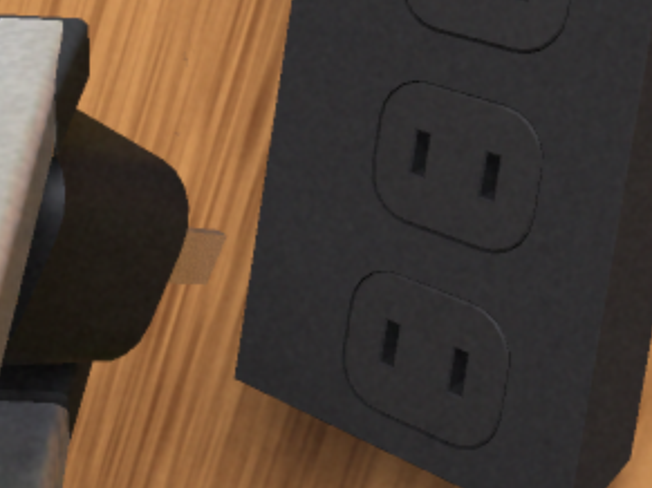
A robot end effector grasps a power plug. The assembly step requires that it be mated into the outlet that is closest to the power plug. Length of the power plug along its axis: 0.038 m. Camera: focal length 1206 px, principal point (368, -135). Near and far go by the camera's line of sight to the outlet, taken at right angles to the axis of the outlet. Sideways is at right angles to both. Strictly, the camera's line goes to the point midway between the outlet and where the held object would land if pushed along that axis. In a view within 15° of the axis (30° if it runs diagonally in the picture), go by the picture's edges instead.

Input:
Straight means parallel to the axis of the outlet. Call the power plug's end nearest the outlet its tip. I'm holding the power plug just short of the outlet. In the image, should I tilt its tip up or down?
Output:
Up

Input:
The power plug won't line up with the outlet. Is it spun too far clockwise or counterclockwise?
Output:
It's spun 6° too far clockwise.

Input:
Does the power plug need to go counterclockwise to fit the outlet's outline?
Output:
Yes

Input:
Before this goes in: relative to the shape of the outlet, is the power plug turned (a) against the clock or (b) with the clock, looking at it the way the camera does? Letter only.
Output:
b

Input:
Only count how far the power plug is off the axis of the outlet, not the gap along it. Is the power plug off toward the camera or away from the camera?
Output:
away from the camera

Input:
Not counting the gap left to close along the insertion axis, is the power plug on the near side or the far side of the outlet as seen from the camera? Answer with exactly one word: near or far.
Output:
far

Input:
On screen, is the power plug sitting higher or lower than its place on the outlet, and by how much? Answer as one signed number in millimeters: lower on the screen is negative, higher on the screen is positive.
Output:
+4.6 mm
